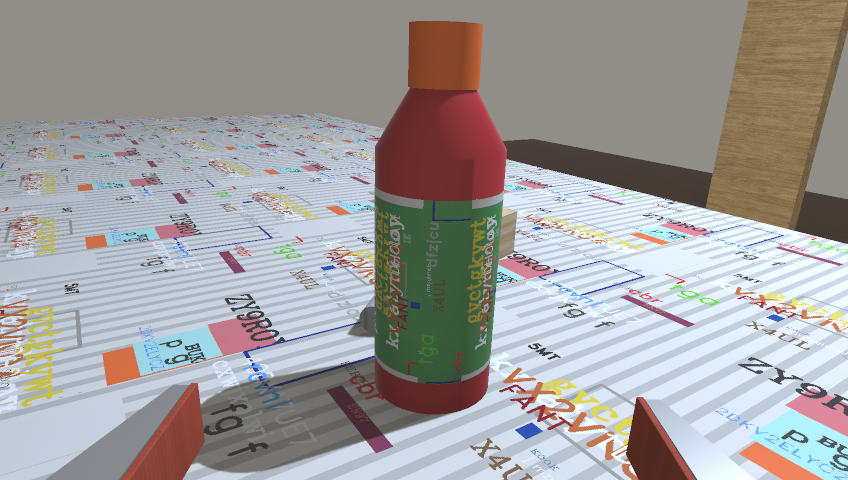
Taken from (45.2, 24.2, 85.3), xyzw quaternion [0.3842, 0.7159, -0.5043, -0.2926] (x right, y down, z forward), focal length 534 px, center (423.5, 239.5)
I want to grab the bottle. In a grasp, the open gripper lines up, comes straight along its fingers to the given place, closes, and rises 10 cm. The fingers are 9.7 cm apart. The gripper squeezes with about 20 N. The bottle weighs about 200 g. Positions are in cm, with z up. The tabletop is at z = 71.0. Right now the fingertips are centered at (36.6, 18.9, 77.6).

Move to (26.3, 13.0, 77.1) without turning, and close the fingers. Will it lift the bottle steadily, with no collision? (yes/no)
yes
